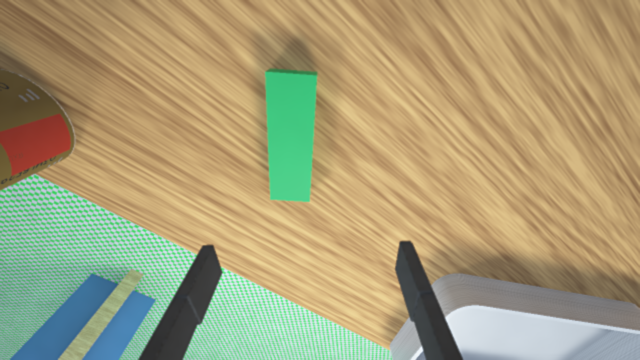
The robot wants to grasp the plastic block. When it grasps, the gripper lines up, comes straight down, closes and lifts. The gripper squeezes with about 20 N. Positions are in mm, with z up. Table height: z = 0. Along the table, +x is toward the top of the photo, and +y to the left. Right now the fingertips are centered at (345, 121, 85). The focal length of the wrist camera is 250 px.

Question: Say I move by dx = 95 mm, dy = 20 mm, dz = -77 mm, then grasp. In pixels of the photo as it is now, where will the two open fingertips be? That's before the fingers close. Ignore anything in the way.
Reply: (198, 38) and (352, 32)

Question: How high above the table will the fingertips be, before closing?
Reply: 8 mm

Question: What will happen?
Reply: The fingers miss it, and close on air.

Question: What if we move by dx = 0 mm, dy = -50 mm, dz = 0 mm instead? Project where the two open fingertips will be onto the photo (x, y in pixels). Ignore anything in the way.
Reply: (317, 259) and (497, 255)

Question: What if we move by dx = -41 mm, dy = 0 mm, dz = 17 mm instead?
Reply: (223, 339) and (392, 337)
